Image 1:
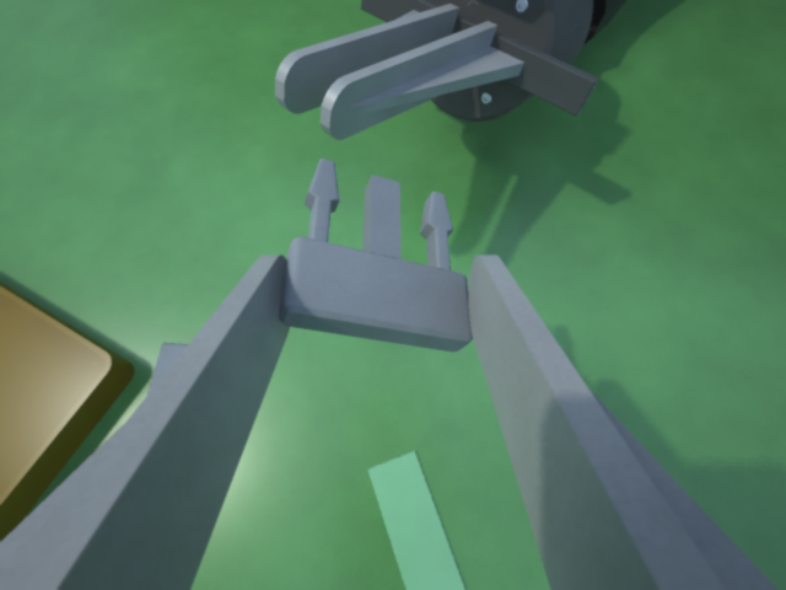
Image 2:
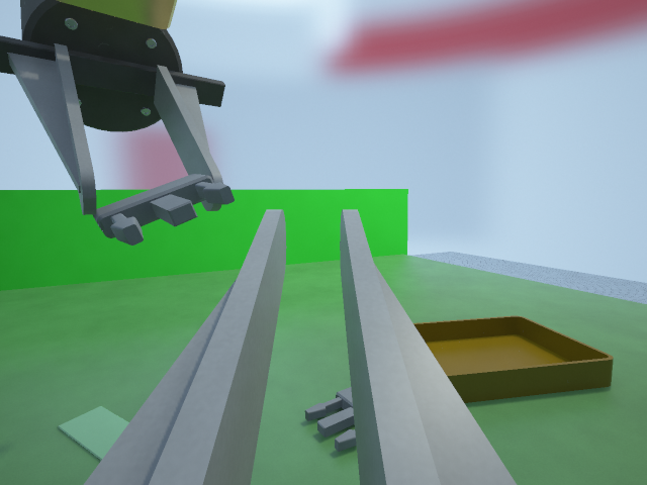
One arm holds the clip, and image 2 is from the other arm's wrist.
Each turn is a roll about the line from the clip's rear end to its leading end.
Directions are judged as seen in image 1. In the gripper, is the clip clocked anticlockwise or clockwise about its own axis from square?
clockwise
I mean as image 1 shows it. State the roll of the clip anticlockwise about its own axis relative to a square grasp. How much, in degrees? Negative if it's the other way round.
-22
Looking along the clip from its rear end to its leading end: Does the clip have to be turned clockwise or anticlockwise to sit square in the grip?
anticlockwise
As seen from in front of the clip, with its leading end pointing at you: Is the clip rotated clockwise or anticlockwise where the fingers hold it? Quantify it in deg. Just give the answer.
22° anticlockwise
